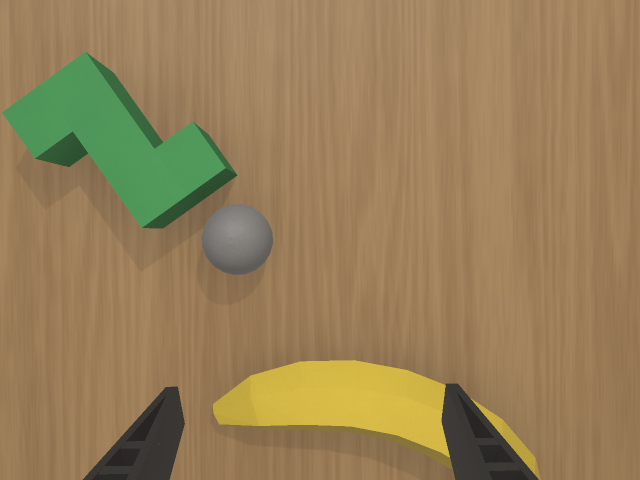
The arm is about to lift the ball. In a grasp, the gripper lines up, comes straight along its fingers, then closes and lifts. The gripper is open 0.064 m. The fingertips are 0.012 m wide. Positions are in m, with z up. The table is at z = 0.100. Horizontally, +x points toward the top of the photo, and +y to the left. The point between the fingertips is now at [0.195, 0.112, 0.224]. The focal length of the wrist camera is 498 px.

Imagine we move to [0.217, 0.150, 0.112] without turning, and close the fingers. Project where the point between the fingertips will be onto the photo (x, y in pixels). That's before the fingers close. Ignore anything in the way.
[239, 275]

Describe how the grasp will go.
It slips out as the fingers close.

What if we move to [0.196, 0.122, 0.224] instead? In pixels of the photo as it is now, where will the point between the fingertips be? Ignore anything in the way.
[274, 401]

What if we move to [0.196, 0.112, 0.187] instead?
[315, 362]

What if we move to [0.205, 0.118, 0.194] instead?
[296, 336]

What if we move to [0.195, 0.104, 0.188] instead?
[340, 364]

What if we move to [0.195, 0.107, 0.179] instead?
[332, 356]

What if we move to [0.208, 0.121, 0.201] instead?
[283, 332]

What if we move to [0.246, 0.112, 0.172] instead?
[316, 207]
